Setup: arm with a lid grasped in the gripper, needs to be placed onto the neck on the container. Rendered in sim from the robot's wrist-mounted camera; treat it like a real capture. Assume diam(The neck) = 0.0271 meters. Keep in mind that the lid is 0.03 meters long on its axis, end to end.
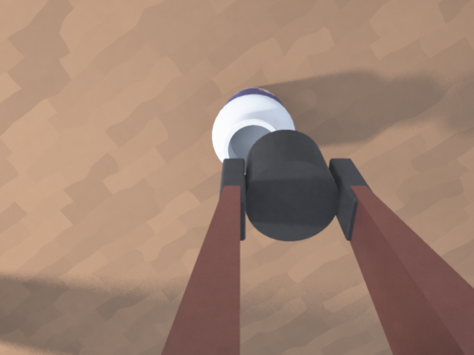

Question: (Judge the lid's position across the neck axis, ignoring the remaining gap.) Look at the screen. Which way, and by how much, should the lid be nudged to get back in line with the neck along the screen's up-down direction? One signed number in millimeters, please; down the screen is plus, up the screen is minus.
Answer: -3.7 mm
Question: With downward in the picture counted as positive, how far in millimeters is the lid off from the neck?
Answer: +3.7 mm
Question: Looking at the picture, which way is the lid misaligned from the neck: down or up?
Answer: Down
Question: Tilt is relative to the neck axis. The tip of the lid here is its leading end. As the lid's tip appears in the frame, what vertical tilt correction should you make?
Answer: Tip tilted down
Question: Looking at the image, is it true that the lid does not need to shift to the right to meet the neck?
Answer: Yes
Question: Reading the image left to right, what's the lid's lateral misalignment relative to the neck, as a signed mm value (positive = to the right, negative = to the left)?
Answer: +12.4 mm
